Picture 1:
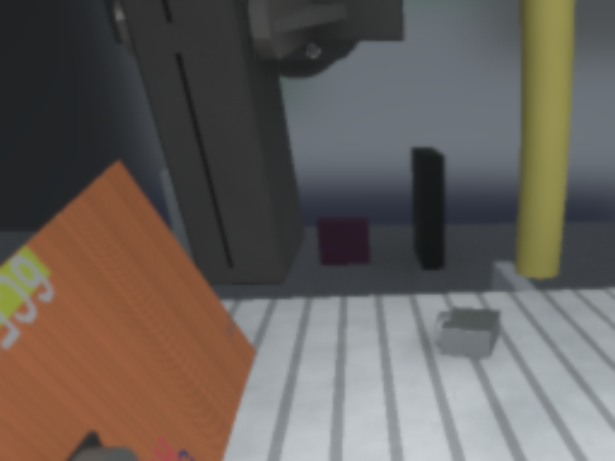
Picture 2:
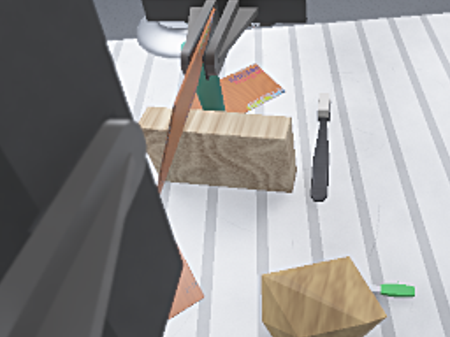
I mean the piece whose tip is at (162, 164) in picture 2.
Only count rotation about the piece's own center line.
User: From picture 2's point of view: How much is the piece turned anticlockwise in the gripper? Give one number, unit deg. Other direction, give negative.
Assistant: -20
